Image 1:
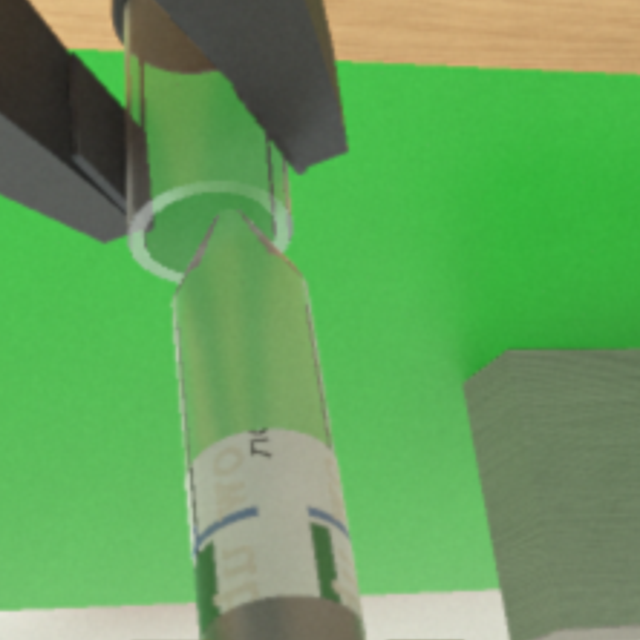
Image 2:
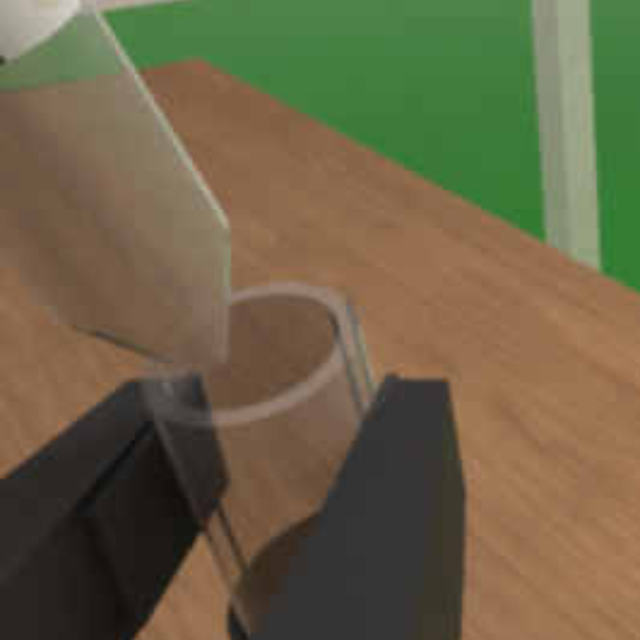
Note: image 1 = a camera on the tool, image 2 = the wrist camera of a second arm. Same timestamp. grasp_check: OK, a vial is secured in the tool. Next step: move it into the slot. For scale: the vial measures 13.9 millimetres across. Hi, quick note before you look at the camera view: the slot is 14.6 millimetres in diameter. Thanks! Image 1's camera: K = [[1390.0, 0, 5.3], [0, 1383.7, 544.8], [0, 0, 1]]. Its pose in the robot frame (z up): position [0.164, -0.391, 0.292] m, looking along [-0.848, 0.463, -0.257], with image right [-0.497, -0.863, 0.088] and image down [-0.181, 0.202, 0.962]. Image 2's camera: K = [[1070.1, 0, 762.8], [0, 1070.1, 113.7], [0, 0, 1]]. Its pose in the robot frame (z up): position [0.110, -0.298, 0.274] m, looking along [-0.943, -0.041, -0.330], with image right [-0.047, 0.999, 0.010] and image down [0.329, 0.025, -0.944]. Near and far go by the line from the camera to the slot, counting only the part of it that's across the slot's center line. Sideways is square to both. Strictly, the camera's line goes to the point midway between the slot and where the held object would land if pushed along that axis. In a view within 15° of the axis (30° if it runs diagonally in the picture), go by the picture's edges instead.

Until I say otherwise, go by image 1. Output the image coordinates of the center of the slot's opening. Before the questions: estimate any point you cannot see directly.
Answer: (209, 235)
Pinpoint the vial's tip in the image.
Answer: (229, 221)
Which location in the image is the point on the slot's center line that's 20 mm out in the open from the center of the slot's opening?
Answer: (217, 389)
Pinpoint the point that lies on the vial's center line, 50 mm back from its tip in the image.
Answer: (277, 605)
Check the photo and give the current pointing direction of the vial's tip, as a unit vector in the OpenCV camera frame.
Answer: [0.01, -0.81, 0.59]
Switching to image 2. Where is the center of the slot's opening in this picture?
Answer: (253, 348)
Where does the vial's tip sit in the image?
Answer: (208, 357)
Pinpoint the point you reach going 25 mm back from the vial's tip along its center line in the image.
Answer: (57, 146)
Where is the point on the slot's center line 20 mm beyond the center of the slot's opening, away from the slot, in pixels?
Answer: (189, 163)
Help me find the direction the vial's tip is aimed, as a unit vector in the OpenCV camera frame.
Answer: [0.11, 0.76, 0.64]
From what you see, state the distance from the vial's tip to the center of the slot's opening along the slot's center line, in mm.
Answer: 0.5 mm
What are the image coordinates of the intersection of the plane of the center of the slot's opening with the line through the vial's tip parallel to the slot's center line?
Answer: (209, 361)
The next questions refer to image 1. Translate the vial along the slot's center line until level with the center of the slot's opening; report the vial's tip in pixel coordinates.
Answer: (229, 217)
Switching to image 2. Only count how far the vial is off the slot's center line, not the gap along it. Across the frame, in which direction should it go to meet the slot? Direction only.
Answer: right
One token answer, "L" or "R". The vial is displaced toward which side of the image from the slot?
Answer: L
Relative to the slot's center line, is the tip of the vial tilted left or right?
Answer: right
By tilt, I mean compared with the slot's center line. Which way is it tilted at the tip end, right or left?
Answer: right
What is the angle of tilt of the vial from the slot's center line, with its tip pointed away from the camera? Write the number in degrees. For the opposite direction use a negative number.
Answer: 3.4
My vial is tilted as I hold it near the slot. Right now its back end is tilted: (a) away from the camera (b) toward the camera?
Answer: b
